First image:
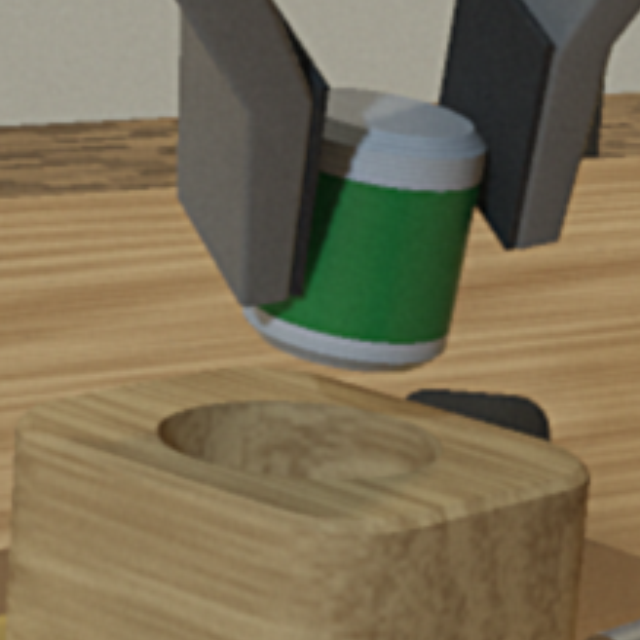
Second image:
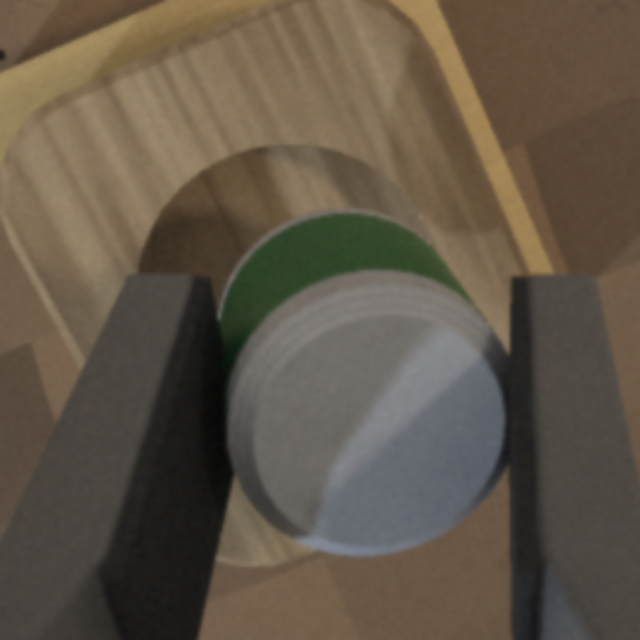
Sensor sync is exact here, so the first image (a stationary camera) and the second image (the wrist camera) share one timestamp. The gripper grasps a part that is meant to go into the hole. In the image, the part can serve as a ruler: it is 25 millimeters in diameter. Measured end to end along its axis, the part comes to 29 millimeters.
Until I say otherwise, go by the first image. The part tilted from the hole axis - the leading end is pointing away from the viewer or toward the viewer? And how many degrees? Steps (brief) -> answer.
If it were straight, the part would be seen about 76° from end-on
It's seen about 73° from end-on
Its tail end leans 76 - 73 = 3° toward the viewer, so its leading end points away from the viewer
So: Away, 3 degrees

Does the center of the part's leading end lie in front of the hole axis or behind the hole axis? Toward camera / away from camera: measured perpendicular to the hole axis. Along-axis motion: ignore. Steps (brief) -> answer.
The first image: leading end at (341,343), hole at (299,438)
The second image: leading end at (338,316), hole at (292,294)
Let g be the gap along the axis, d the offset away from the first image's camera, and s the offset to the right in the first image
s ≈ 4.3 mm
In the first image it looks 11.8 mm out along the axis: 0.96 g + 0.26 d = 11.8
In the second image it looks 2.5 mm out along the axis: 0.23 g - 0.89 d + 0.39 s = 2.5
Solving: g = 11.7 mm, d = 2.1 mm
So: Behind
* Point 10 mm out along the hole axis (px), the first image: (305,358)
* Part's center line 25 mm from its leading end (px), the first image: (379,144)
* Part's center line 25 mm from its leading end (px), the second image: (375,414)
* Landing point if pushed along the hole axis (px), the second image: (334,292)
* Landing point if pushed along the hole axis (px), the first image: (335,436)
